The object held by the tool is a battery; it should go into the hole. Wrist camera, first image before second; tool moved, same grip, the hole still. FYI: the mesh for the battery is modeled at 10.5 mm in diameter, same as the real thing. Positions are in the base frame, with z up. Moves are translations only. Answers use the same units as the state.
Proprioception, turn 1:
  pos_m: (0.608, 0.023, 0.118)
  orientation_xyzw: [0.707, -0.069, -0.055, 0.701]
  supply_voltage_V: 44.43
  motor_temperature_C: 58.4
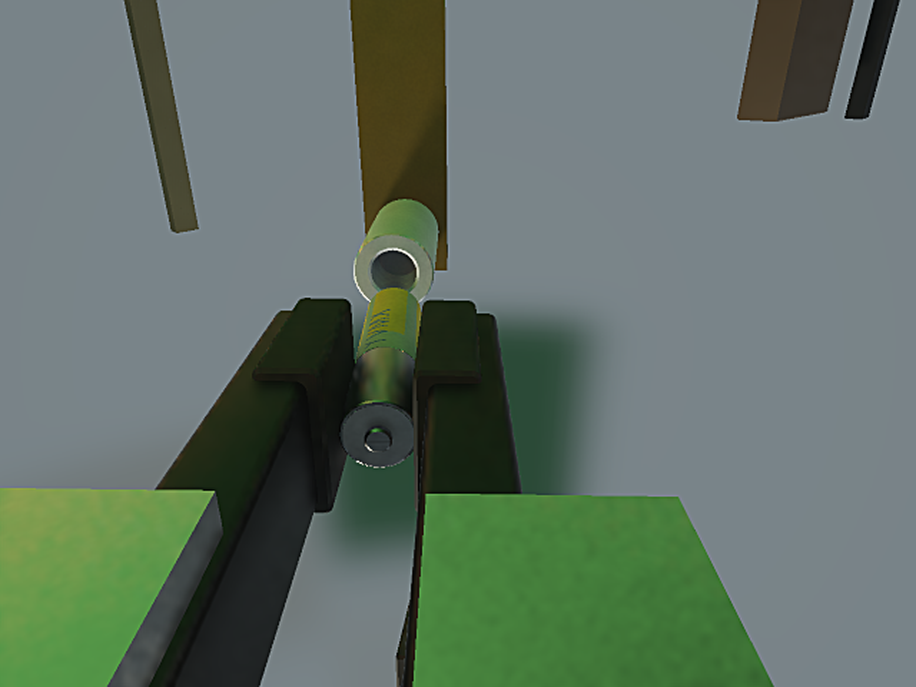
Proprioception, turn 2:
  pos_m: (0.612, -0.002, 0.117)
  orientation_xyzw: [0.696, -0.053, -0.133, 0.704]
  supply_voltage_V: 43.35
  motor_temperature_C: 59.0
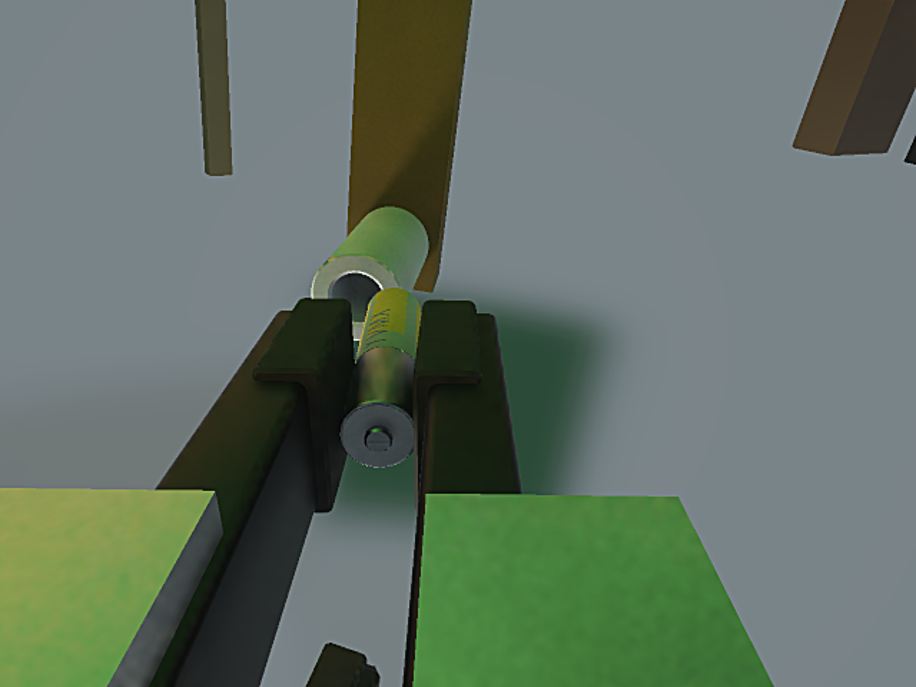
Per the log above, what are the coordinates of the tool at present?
(0.612, -0.002, 0.117)
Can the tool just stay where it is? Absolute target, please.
(0.612, -0.002, 0.117)
